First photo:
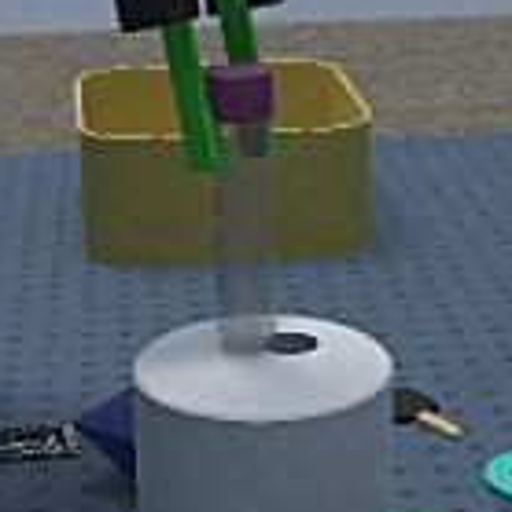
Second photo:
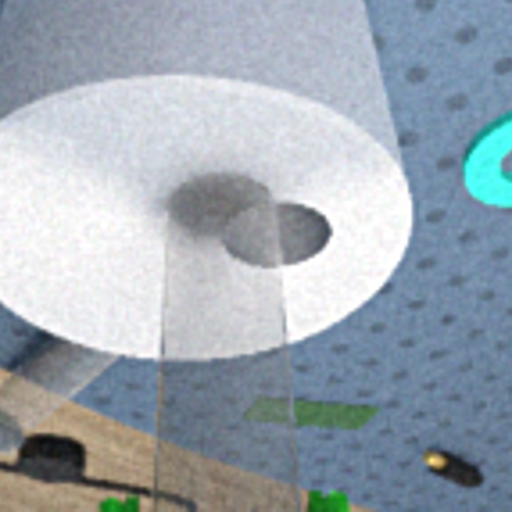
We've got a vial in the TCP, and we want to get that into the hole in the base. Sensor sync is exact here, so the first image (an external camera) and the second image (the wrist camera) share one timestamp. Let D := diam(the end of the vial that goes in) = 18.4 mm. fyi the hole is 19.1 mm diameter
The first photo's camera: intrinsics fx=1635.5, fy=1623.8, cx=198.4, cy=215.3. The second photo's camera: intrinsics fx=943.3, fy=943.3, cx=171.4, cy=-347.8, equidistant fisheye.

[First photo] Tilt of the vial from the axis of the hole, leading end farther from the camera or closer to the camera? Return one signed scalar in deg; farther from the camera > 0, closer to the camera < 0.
-1

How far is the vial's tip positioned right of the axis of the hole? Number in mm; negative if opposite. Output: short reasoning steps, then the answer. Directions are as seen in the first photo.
Leading end at (248, 344), hole at (289, 343)
Gap along the axis ≈ 0.4 mm
Pushed straight in, it lands at (248, 345)
Its miss has a component of 41.5 px left
Scale that way ≈ 3.09 px/mm
Offset = 41.5 / 3.09 = 13.4 mm
=> -13.4

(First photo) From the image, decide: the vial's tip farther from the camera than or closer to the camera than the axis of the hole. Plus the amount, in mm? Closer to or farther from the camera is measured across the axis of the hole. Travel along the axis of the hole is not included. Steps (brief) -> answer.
The first photo: leading end at (248, 344), hole at (289, 343)
The second photo: leading end at (221, 206), hole at (277, 236)
Let g be the gap along the axis, d the offset away from the first photo's camera, and s the offset to the right in the first photo
s ≈ -13.4 mm
In the first photo it looks -0.2 mm out along the axis: 0.92 g + 0.39 d + 0.01 s = -0.2
In the second photo it looks -8.9 mm across the axis (right is positive): 0.81 d + 0.59 s = -8.9
Solving: g = 0.4 mm, d = -1.2 mm
=> closer, 1.2 mm
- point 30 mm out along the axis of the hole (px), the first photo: (288, 256)
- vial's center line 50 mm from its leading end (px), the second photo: (226, 462)
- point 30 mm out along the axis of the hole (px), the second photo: (287, 377)
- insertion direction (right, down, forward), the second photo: [0.03, -0.26, 0.96]
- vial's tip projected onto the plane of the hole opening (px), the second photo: (221, 204)
